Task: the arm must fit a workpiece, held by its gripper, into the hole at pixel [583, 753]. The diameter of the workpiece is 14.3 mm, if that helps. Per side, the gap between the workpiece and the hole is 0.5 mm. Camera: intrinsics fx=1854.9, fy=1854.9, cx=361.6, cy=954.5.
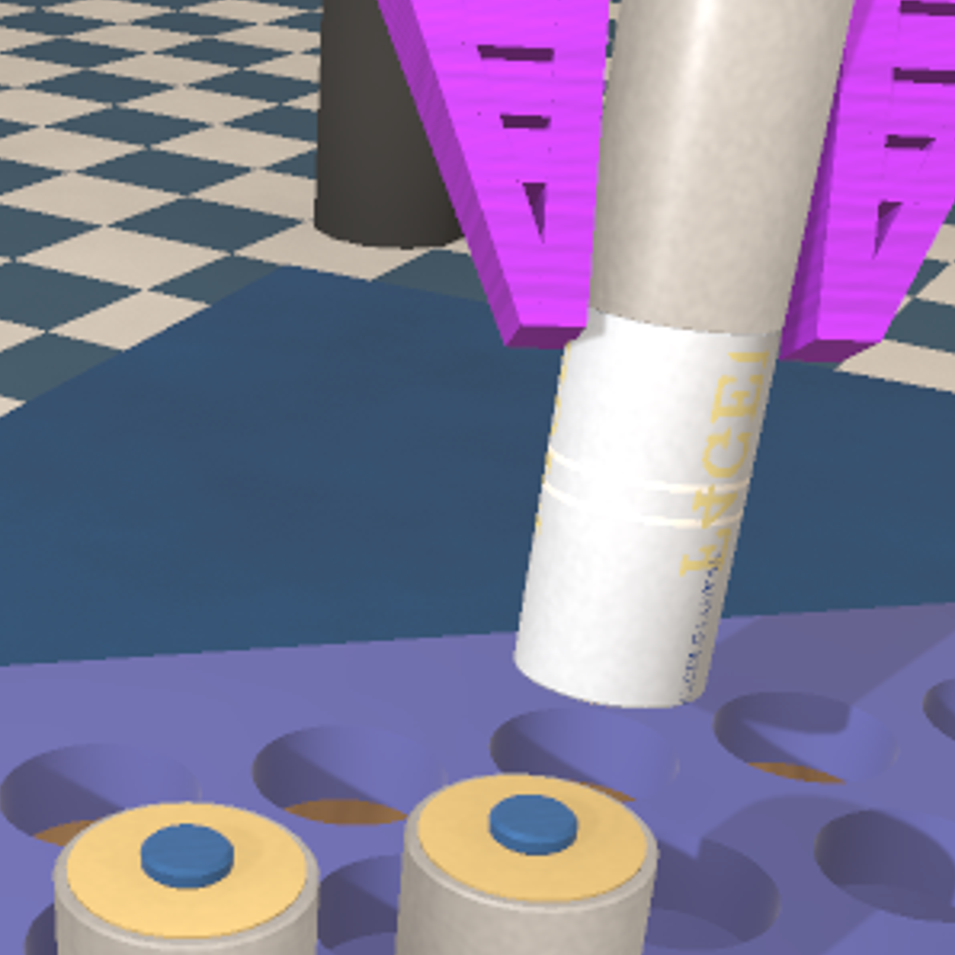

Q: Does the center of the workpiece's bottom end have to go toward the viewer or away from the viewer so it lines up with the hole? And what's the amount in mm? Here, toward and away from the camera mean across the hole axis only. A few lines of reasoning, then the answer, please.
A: Tip at (608,675), hole at (583,753)
Gap along the axis ≈ 10.7 mm
Pushed straight in, it lands at (590,798)
Its miss has a component of 43.2 px toward the viewer
Scale that way ≈ 6.33 px/mm
Offset = 43.2 / 6.33 = 6.8 mm
=> away, 6.8 mm
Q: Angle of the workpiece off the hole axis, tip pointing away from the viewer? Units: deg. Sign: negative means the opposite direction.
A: -8
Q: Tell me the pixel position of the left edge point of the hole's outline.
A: (489,741)
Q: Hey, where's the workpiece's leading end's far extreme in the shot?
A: (611,645)
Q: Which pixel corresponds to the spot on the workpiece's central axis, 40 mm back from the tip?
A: (719,88)
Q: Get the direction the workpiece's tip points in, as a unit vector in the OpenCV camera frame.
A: [-0.11, 0.87, 0.48]
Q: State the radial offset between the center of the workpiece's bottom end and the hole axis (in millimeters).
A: 6.9 mm
